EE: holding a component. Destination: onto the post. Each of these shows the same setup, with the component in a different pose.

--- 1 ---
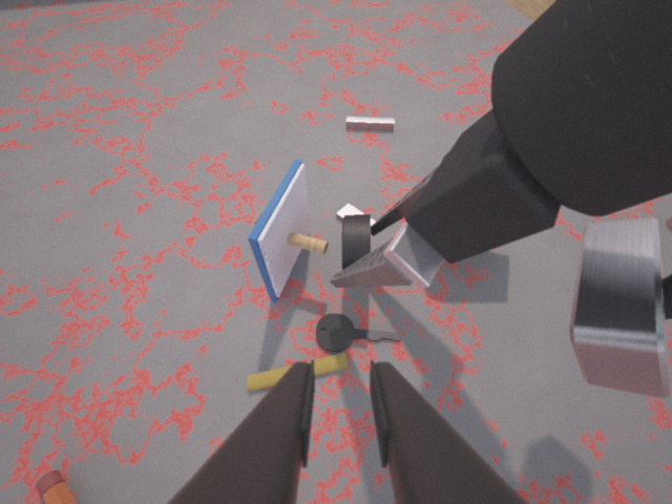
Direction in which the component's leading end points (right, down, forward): [-0.99, 0.00, 0.11]

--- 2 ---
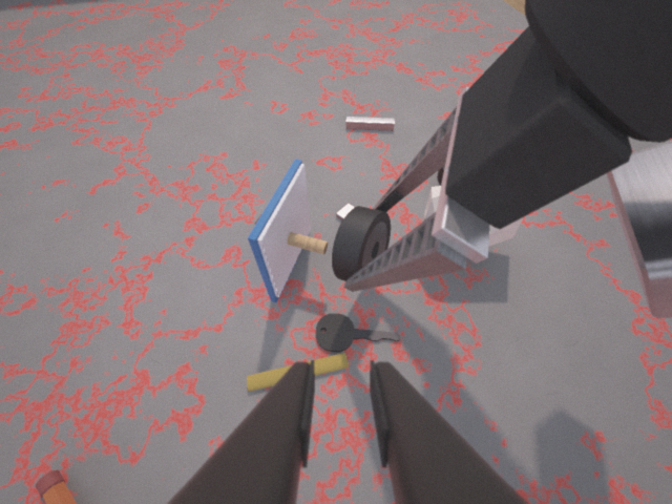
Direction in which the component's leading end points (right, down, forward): [-0.86, -0.27, 0.43]
